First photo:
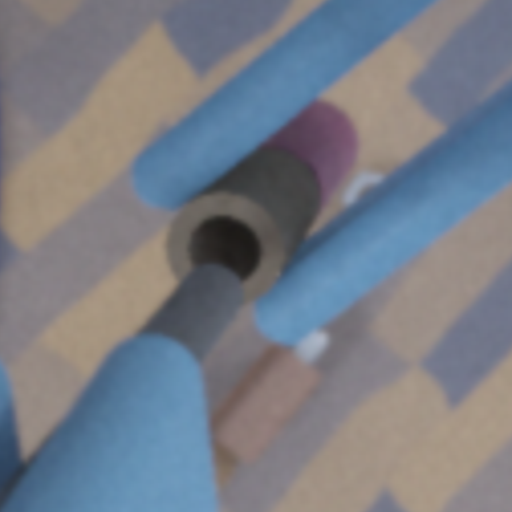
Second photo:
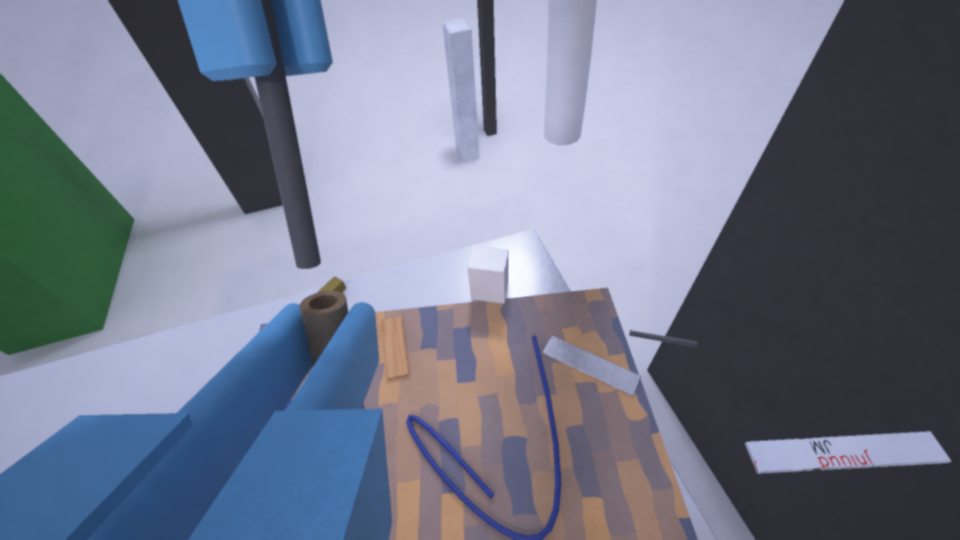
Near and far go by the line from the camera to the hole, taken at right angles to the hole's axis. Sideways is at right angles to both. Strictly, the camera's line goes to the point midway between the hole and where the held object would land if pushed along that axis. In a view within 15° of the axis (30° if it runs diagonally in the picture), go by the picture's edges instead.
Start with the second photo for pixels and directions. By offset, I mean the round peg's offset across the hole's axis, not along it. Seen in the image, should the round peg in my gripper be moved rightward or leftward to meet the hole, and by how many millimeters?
Rightward, 1.5 mm

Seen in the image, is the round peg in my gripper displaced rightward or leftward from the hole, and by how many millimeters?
Leftward, 1.5 mm

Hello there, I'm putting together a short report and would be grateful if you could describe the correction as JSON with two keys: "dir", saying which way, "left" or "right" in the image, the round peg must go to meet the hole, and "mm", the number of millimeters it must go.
{"dir": "right", "mm": 1.5}
